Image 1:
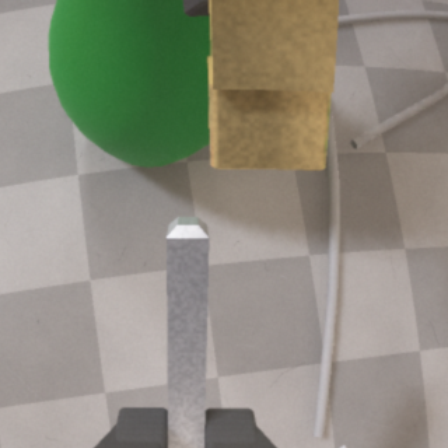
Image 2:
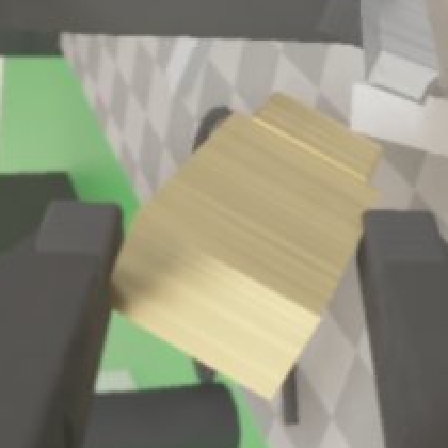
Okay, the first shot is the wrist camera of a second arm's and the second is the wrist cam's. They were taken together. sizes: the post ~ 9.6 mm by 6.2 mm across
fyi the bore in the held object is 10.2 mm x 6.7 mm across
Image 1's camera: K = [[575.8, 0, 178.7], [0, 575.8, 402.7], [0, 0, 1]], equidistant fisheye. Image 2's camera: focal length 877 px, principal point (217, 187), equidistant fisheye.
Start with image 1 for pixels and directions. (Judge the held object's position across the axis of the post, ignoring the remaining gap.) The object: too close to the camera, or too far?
Too close

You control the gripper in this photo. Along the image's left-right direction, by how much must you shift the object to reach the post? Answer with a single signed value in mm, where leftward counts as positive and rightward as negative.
+10.2 mm

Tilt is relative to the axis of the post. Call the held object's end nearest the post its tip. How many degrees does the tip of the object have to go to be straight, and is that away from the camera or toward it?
16°, toward the camera

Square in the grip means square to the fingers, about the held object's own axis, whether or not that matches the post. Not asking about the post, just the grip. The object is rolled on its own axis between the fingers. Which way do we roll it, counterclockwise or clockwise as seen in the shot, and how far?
Counterclockwise, 21°

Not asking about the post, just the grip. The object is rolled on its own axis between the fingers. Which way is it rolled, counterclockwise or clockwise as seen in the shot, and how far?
Clockwise, 21°

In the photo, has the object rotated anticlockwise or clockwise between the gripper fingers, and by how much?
It has rotated 21° clockwise between the fingers.
